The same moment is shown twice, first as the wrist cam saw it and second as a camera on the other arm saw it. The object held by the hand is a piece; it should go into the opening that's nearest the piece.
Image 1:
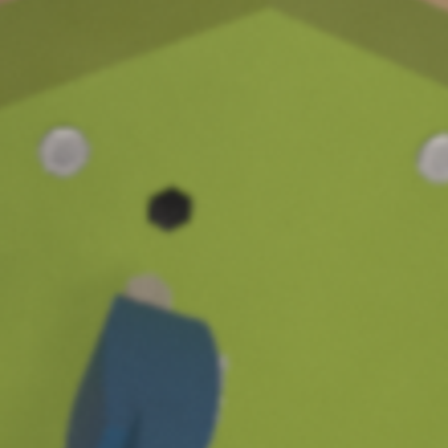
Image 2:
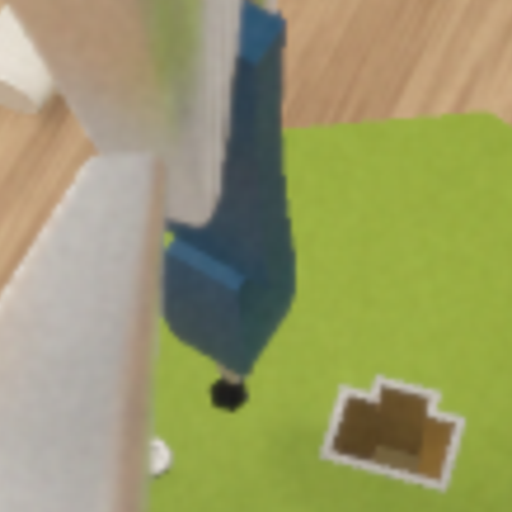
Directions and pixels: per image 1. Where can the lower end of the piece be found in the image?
[146, 290]

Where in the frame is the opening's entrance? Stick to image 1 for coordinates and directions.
[170, 209]

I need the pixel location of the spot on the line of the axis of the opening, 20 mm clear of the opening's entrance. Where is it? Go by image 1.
[191, 314]

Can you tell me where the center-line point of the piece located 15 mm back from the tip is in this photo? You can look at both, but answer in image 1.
[143, 376]

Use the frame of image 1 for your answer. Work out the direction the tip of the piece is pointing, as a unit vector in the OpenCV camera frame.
[0.11, -0.59, 0.80]

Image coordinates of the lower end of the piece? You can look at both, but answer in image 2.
[236, 368]

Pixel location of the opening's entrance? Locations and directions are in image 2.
[228, 393]

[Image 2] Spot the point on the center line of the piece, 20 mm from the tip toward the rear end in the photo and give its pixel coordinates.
[228, 287]

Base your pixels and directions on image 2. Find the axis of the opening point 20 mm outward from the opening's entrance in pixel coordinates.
[225, 302]

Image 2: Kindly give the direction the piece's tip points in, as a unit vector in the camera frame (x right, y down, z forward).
[0.05, 0.45, 0.89]

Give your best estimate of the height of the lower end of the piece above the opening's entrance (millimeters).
12.1 mm

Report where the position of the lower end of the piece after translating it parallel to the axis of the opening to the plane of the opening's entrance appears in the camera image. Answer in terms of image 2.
[237, 421]

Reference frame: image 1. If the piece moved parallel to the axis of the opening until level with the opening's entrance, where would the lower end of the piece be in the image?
[136, 228]

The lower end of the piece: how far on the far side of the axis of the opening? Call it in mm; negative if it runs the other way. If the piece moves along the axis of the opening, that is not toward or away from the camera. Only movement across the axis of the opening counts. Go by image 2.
-3.3

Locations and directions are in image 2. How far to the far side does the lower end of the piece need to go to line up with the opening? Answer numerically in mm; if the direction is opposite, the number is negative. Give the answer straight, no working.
3.3

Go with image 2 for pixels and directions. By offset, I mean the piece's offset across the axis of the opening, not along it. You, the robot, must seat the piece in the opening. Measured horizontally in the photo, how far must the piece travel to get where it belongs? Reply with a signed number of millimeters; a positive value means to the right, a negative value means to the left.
-0.9 mm

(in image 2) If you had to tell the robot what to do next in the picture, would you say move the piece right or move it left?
I'd say move it left.

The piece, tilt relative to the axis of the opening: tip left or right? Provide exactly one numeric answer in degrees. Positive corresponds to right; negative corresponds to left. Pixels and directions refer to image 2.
2

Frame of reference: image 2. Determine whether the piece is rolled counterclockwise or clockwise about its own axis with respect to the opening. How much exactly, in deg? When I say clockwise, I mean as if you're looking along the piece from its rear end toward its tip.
Clockwise, 16°

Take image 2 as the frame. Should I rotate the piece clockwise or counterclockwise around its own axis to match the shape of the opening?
Counterclockwise

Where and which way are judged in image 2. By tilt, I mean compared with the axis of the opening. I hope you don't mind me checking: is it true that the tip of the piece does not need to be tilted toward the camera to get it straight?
No

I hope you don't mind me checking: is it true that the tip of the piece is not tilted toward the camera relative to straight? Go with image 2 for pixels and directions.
Yes

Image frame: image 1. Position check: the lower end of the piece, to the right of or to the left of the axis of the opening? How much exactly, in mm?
Left, 3.3 mm

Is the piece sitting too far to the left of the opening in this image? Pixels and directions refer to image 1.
Yes
